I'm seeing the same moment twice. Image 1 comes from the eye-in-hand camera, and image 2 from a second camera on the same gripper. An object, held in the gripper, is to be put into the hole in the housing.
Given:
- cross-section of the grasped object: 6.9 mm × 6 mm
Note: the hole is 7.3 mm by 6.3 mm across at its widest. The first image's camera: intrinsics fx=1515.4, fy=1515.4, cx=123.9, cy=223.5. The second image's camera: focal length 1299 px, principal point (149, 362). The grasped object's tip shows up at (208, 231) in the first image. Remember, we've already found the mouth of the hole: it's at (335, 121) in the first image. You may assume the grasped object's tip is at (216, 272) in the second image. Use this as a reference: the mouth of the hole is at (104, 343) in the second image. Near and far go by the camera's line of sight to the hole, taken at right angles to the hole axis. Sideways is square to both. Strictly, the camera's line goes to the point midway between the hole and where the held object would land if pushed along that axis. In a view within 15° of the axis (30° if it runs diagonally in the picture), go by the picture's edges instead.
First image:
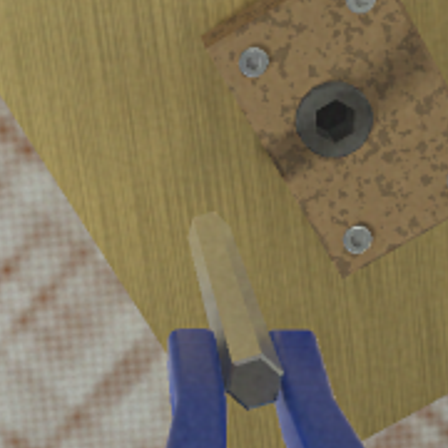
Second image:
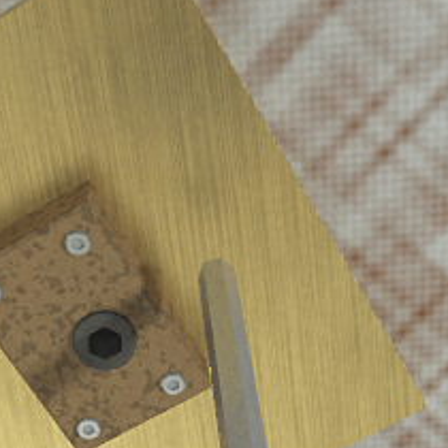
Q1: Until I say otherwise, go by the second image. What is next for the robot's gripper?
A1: Swing the object's rear end 5° toward the camera, pivoting on its tip. Roll it 14° counterclockwise, as seen from its rear end. Shift the object 21.5 mm left and 15.5 mm away from the camera. Then guide it straight in.
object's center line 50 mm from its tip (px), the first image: (235, 318)
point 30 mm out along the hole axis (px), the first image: (369, 170)
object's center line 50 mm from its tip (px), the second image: (241, 435)
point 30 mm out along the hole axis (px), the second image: (102, 425)
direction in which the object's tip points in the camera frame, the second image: [-0.03, -0.54, 0.84]
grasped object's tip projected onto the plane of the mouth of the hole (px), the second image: (214, 262)
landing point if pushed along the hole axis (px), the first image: (206, 222)
